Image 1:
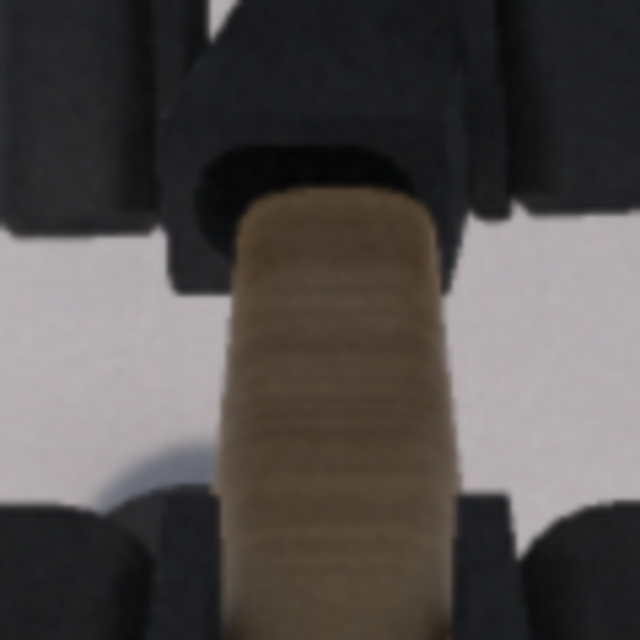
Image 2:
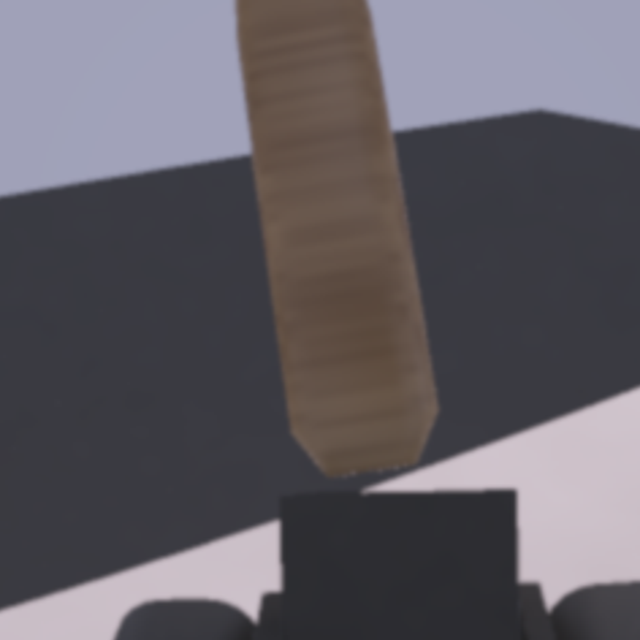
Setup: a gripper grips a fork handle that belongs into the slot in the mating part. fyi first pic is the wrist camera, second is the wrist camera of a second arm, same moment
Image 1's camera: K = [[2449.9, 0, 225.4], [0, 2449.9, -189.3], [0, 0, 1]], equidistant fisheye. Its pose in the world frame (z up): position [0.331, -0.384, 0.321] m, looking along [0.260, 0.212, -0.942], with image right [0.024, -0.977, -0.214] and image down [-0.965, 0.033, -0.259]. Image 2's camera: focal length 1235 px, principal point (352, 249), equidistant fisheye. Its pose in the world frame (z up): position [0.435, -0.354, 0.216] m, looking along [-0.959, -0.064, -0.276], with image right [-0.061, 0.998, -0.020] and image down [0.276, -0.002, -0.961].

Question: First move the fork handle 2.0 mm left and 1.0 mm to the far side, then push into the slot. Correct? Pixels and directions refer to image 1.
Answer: Not yet. Swing the fork handle's rear end 7 deg left and 3 deg to the far side, pivoting on its leading end. Roll it 2 deg counterclockwise, as seen from its rear end. Then make that move, and guide it straight in.
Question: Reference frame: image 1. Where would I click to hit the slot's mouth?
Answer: (304, 207)
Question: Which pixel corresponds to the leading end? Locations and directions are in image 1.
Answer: (336, 216)
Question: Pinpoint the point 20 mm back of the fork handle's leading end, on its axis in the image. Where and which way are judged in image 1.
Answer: (337, 346)
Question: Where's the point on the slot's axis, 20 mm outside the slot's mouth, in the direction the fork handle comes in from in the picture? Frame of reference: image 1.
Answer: (251, 335)
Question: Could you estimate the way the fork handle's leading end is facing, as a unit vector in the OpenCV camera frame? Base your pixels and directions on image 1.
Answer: [0.04, -0.19, 0.98]
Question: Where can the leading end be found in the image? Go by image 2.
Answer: (372, 471)
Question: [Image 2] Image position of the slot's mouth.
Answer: (400, 491)
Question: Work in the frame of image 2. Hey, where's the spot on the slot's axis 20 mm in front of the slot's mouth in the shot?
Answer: (395, 245)
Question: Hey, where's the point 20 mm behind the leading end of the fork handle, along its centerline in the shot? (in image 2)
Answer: (334, 228)
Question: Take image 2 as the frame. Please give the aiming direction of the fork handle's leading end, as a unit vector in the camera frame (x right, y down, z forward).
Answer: [0.15, 0.97, -0.19]
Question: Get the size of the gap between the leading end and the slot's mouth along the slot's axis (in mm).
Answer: 1.7 mm
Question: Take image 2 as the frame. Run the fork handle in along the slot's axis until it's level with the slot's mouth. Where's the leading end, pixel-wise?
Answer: (372, 492)
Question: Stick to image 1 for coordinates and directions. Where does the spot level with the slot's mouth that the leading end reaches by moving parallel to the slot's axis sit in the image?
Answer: (340, 206)
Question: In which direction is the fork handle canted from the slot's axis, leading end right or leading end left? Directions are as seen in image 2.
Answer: right
